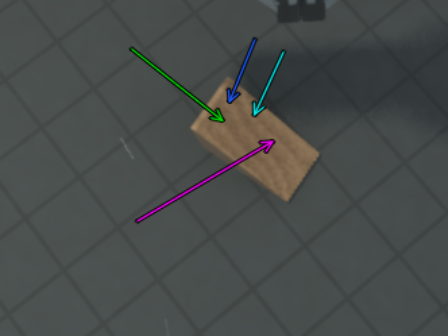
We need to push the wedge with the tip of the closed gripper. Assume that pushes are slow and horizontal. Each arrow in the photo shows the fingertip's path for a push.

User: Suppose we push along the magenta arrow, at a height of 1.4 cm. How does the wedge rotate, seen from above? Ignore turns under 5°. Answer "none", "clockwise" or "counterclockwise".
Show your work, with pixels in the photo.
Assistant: The push goes from (137, 221) to (272, 141).
In the photo, it goes mostly right.
The center of mass is at (246, 136).
The push's line passes below the center of mass.
Pushing right, below the center of mass, turns it counterclockwise.
Answer: counterclockwise
